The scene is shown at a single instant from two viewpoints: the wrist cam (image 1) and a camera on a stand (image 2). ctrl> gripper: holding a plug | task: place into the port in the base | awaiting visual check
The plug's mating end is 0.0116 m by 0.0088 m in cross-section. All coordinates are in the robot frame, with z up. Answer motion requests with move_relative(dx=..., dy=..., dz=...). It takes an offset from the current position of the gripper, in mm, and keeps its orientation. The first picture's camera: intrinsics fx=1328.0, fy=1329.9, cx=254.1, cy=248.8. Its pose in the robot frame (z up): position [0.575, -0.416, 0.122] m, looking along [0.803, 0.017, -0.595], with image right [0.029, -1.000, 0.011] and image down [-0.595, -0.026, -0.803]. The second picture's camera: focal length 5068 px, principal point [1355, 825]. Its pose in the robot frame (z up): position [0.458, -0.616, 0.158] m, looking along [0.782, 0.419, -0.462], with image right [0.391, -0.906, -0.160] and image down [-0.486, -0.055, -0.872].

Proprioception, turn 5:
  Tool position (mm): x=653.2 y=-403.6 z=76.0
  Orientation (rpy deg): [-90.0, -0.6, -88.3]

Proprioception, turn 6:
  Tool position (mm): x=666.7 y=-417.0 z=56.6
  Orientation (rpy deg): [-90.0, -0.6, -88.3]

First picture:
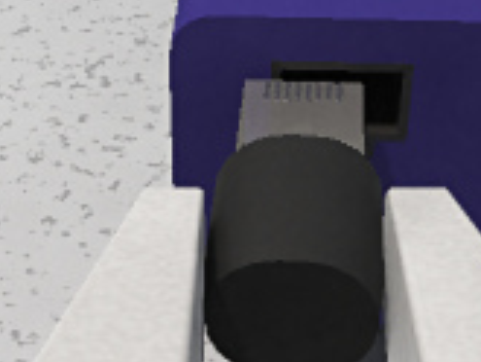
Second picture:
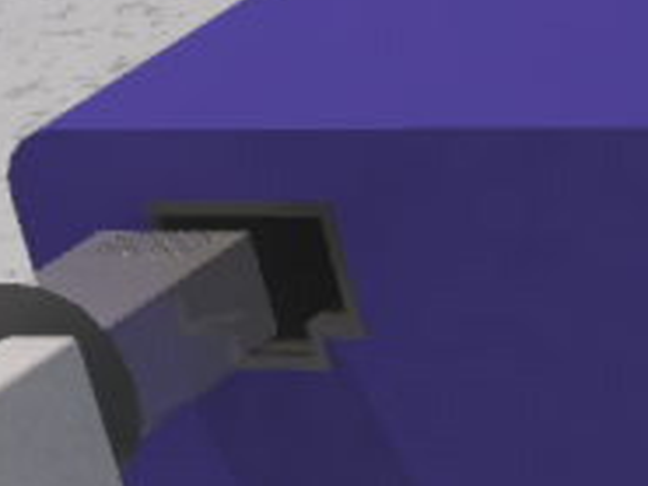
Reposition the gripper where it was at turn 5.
move_relative(dx=-13.5, dy=13.4, dz=19.4)
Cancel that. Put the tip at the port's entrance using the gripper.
move_relative(dx=1.5, dy=-3.7, dz=0.1)
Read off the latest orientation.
[-90.0, -0.6, -88.3]
